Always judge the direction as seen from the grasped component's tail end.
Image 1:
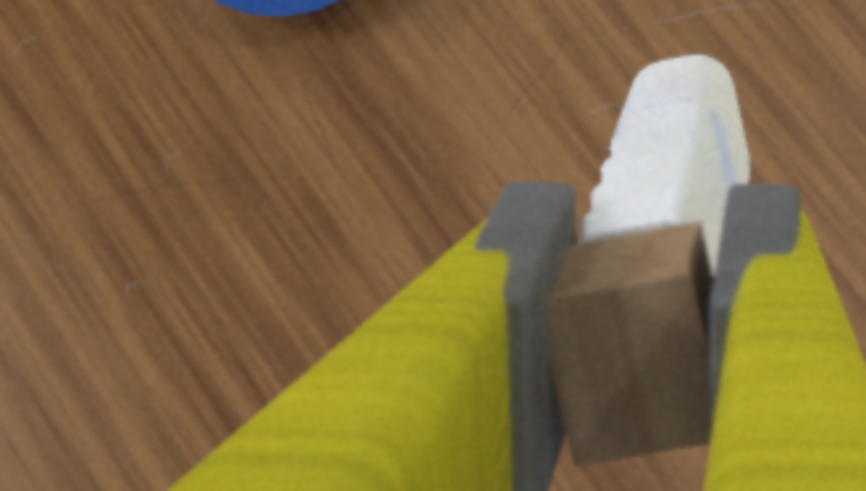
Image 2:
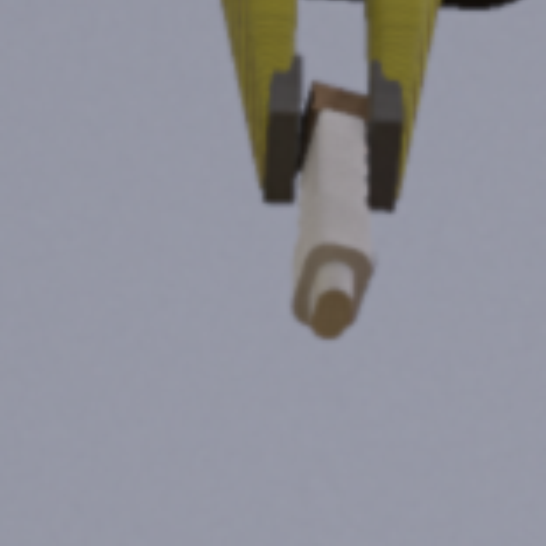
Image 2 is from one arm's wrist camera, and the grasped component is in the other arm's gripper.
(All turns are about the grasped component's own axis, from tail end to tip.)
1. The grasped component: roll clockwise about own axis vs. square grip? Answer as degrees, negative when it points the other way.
-11
